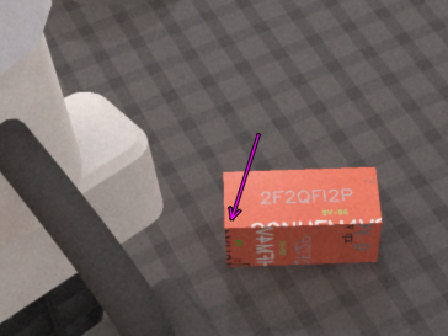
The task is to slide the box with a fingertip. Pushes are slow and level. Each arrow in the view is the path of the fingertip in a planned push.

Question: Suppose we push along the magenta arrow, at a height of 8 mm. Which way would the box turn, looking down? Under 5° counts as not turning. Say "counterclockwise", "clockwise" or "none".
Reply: counterclockwise
